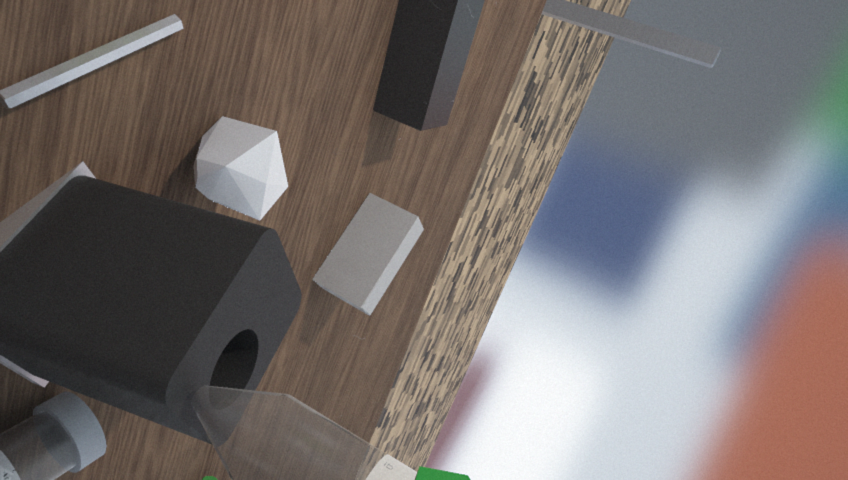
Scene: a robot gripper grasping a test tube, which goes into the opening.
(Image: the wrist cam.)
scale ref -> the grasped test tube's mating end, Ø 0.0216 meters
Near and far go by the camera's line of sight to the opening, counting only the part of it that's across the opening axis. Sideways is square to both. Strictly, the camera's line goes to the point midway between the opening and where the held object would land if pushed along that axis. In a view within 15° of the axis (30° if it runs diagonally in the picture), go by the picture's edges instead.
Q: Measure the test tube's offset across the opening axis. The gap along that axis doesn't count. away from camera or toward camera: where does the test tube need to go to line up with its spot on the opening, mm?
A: away from camera, 16.2 mm
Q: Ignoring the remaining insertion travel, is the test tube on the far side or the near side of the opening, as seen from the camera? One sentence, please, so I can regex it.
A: It is on the near side.
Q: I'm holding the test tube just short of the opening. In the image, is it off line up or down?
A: down
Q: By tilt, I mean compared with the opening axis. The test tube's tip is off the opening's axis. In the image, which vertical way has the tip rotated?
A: Up
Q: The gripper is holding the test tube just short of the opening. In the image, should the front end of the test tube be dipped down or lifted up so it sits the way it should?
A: down
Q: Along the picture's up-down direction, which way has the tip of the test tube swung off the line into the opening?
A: Upward
